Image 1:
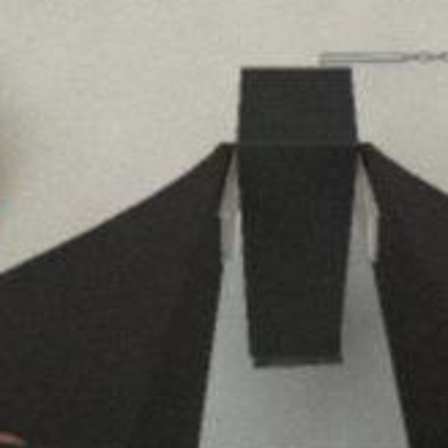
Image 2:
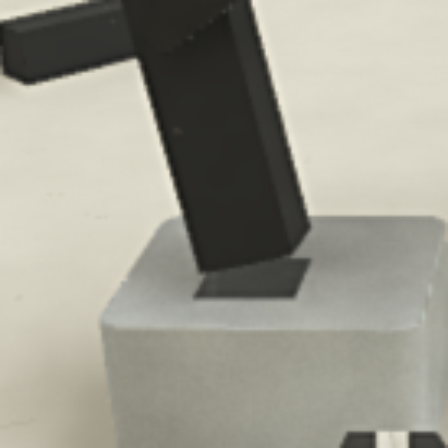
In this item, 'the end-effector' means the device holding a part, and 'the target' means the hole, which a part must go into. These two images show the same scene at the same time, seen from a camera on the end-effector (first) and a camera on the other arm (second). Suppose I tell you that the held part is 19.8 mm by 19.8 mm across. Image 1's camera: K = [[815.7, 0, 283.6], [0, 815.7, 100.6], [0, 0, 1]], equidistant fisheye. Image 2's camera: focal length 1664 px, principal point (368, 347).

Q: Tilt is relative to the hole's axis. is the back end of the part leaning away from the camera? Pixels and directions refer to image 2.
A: yes
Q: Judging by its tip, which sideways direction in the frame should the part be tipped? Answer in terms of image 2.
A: Left
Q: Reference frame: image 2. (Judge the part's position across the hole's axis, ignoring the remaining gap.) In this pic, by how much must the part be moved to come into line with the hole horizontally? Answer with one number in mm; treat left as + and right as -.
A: +1.1 mm
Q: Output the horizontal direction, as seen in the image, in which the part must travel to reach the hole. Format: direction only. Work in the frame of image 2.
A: left
